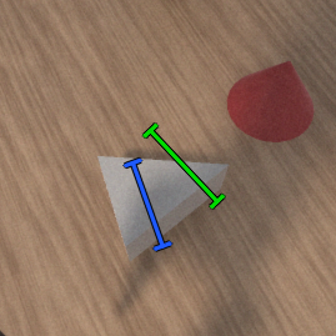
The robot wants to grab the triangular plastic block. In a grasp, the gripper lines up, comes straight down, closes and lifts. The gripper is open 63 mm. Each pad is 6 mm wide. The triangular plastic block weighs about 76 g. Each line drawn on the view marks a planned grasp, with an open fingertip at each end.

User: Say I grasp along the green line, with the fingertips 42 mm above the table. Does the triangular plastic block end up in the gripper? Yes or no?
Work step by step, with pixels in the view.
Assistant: Open fingertips: (150, 130) and (217, 201)
Way in: clear.
Between the pads: nothing. They close 7 mm short of it.
Answer: No
